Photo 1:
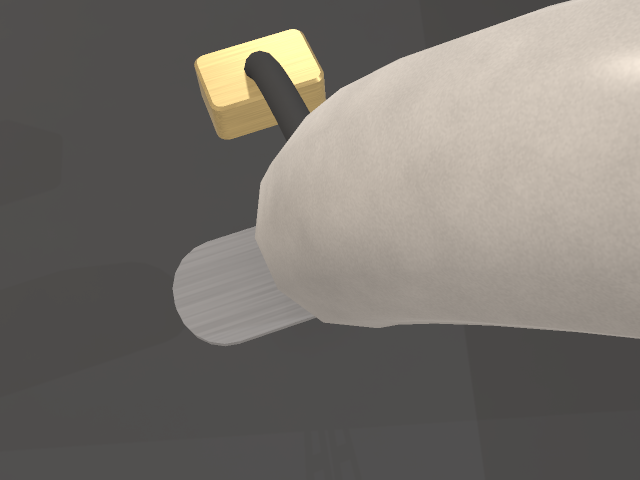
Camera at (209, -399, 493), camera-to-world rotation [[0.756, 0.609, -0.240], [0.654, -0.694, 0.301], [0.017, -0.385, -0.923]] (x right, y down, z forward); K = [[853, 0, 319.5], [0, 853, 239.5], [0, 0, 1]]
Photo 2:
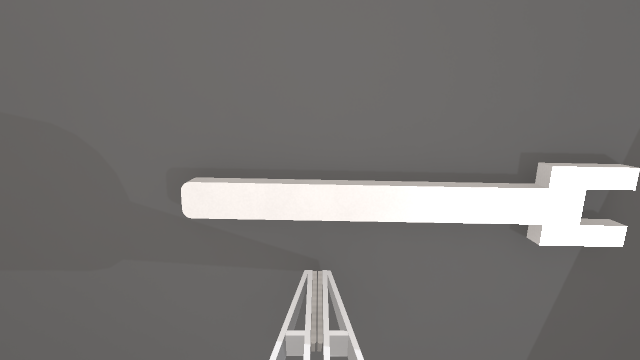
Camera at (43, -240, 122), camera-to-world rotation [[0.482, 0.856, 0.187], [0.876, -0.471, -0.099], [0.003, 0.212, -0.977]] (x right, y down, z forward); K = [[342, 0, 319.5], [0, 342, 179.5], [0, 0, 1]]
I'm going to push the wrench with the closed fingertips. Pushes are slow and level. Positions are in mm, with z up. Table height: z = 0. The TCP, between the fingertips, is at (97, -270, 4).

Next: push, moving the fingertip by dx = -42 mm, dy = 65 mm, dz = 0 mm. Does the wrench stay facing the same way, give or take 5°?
No.

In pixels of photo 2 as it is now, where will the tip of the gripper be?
(427, 86)

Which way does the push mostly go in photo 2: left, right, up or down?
up

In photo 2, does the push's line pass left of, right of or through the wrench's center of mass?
Left of it
